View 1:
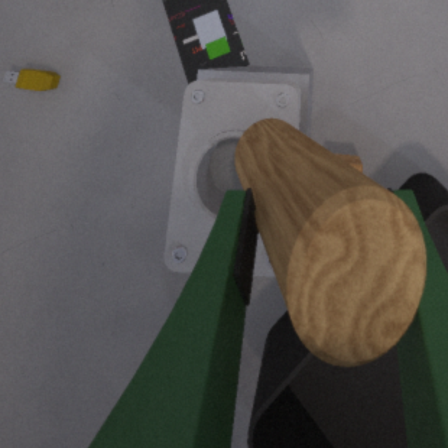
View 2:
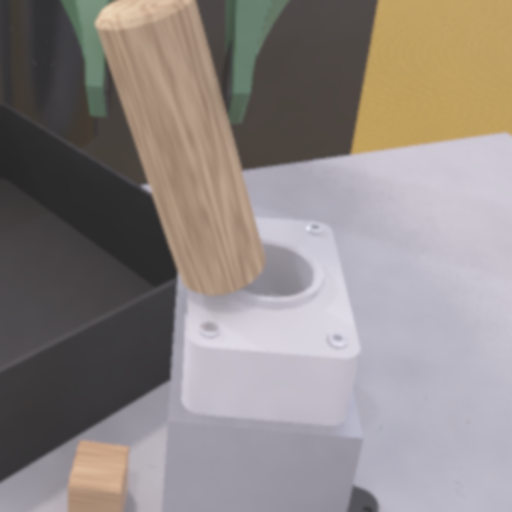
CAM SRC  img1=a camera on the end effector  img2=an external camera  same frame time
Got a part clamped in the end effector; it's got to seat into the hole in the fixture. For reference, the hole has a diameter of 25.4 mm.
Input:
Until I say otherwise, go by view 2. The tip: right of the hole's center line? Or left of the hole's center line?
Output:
Left
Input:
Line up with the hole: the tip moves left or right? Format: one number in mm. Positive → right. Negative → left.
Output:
11.3
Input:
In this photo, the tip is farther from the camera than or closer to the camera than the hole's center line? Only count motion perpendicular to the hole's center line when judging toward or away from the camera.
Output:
Closer
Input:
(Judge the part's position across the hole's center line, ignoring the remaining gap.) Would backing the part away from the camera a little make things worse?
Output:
No
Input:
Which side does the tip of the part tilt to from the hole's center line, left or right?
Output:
Right
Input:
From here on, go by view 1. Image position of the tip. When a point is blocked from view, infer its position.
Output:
(268, 153)
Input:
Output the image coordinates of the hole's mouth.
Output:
(232, 178)
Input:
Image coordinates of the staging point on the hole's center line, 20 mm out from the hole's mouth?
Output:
(215, 200)
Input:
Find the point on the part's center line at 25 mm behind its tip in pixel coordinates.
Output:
(285, 174)
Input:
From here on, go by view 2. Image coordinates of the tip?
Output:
(224, 270)
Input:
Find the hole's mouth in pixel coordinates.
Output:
(267, 266)
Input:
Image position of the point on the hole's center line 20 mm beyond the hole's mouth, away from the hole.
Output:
(275, 204)
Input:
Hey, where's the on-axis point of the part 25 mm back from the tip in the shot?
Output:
(199, 191)
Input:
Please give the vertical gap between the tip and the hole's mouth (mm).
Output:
4.2
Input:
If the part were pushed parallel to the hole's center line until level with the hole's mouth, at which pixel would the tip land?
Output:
(222, 283)
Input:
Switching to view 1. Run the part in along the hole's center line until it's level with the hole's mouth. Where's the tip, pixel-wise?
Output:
(270, 150)
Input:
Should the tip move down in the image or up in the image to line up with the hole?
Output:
Down
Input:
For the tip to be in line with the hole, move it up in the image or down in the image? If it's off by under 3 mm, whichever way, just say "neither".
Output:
Down
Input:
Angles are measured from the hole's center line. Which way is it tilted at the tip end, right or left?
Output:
left
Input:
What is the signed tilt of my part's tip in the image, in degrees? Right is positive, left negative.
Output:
-19°
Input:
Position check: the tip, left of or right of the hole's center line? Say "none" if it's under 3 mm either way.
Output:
Right
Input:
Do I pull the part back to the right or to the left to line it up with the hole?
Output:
left
